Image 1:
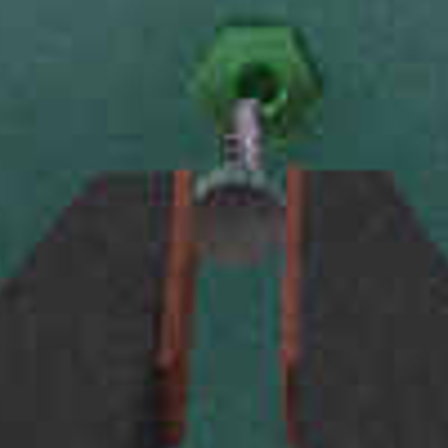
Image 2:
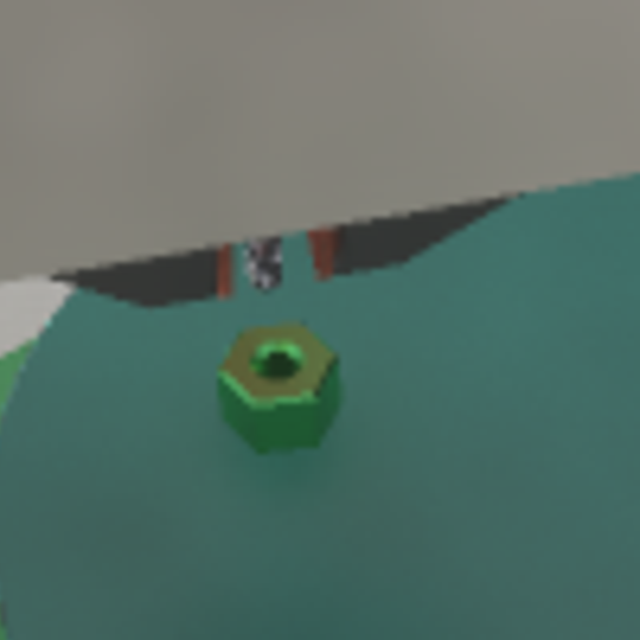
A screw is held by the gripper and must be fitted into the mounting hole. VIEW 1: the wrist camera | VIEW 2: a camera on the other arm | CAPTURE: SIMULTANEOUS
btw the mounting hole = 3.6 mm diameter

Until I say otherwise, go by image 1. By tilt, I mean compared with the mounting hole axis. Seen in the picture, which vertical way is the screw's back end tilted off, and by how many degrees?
Down, 17°

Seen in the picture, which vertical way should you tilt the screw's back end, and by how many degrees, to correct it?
Up, 17°
